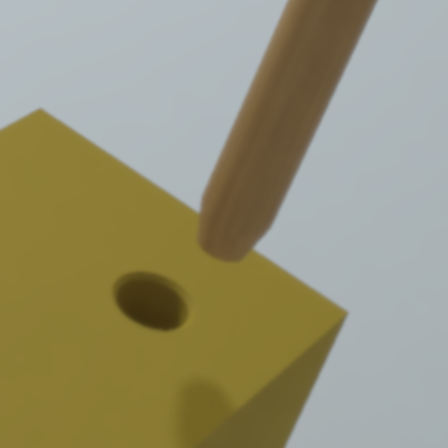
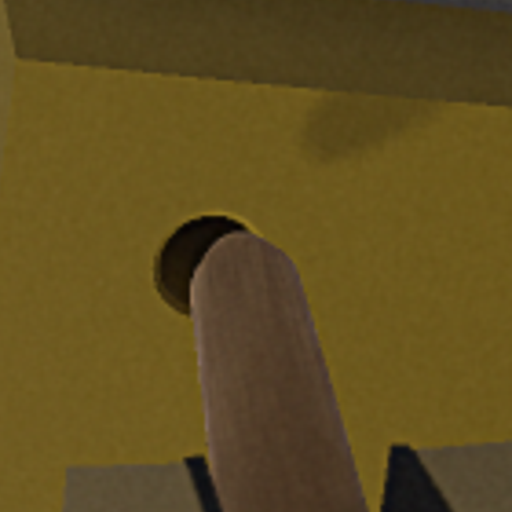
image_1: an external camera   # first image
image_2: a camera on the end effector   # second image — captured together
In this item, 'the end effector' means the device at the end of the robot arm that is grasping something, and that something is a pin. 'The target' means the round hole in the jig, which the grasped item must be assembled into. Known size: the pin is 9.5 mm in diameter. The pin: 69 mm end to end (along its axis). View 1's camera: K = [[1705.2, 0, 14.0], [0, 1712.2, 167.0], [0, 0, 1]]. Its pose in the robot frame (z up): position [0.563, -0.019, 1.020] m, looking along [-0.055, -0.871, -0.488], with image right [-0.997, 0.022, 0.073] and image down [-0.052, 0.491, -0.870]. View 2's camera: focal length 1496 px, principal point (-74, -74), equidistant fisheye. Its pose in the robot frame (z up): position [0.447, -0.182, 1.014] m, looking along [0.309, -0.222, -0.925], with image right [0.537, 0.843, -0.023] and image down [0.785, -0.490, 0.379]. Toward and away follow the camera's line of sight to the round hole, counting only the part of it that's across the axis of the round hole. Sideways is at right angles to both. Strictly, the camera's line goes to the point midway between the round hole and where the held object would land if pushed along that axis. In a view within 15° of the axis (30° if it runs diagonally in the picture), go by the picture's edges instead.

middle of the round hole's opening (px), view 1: (153, 300)
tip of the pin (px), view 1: (220, 246)
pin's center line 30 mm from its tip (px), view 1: (312, 44)
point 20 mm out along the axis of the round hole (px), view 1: (198, 182)
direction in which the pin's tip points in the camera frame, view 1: [-0.30, 0.82, 0.49]
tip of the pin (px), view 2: (240, 265)
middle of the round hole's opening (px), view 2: (211, 265)
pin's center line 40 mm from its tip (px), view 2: (289, 505)
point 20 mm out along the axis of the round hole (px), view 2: (252, 358)
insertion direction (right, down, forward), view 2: [0.00, -0.18, 0.98]
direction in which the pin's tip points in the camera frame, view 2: [0.12, -0.17, 0.98]
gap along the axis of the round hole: 13.0 mm
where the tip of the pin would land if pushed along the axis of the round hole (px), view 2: (213, 212)
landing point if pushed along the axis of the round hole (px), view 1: (190, 322)

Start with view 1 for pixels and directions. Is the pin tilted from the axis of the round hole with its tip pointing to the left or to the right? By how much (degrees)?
left, 2°

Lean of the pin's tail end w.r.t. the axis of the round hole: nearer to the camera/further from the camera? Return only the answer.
further

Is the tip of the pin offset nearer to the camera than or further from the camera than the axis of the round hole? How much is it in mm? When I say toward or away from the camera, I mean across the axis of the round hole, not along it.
nearer, 1.3 mm

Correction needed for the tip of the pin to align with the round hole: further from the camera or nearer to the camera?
further
